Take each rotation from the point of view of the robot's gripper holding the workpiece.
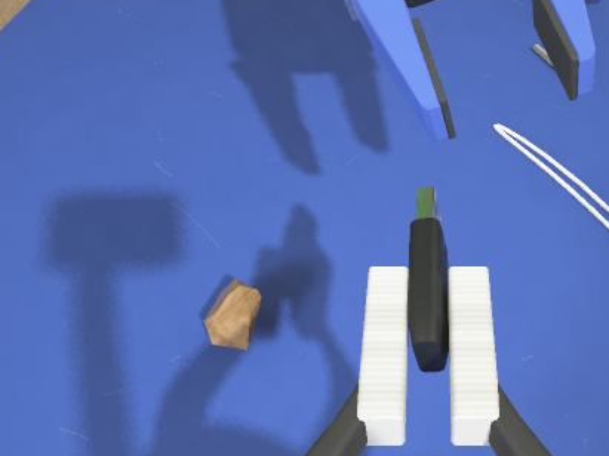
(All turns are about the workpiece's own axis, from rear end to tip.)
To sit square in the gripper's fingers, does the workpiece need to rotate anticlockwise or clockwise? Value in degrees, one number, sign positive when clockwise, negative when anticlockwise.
9.7
